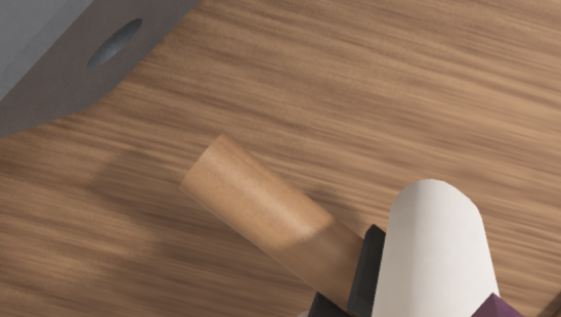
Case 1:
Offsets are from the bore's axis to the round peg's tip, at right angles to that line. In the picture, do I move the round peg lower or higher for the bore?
Move it higher in the picture.
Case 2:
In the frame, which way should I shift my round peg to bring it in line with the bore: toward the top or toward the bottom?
top
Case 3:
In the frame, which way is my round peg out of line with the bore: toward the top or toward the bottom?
bottom
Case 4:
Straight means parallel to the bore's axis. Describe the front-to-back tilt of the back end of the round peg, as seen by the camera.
Leaning toward the camera
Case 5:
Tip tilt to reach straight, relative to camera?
2.6° toward the camera.
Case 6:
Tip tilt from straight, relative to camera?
2.6° away from the camera.
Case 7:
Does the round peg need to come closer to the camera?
No.
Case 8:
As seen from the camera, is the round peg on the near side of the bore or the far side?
near
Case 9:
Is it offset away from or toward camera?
Toward
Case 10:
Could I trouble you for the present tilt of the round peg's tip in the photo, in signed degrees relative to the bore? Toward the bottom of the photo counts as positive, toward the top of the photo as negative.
+6.7°
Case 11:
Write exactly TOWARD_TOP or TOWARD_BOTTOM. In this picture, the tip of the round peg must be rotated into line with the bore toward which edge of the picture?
TOWARD_TOP
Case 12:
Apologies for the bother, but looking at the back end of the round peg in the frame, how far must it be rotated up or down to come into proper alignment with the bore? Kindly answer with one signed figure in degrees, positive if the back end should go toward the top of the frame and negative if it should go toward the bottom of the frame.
-6.7°
